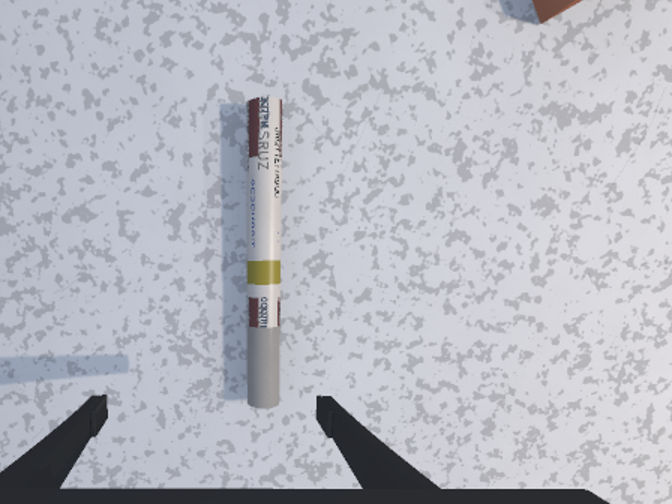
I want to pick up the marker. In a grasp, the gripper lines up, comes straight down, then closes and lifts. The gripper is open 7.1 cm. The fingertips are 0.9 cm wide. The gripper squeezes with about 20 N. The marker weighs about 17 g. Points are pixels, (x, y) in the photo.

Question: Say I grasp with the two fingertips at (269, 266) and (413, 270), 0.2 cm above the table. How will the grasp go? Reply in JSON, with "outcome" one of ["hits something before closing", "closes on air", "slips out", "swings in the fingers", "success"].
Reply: {"outcome": "hits something before closing"}
